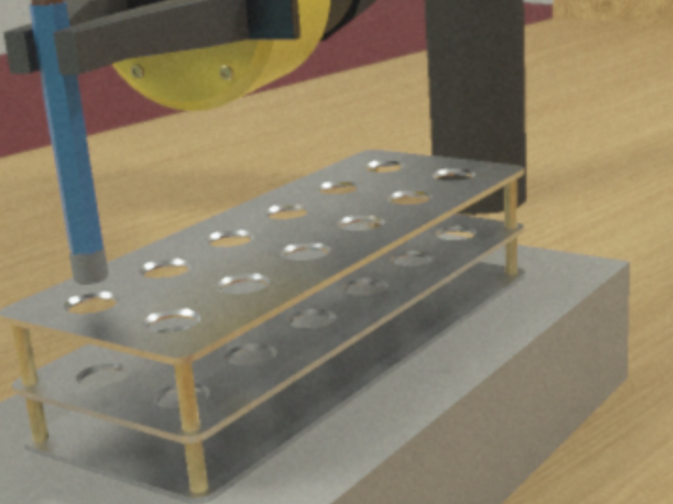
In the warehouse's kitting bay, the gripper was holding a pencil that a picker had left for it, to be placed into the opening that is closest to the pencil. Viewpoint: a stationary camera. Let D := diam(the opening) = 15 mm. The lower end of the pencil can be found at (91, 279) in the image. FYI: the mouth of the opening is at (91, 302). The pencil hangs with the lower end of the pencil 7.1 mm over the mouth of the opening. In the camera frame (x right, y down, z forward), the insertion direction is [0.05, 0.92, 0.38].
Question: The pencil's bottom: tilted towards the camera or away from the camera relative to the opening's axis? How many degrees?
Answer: 0°
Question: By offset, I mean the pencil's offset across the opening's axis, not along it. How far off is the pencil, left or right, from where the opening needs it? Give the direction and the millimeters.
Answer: 1 mm right
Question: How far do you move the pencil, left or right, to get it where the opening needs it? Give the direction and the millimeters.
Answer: 1 mm left
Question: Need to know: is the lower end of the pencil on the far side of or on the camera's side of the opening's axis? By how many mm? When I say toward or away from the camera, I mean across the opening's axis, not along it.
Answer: 1 mm to the far side
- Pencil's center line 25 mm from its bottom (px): (79, 201)
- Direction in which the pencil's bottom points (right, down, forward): [0.05, 0.92, 0.38]
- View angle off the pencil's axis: 71°
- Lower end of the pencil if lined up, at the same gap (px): (88, 281)
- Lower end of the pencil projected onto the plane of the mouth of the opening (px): (94, 300)
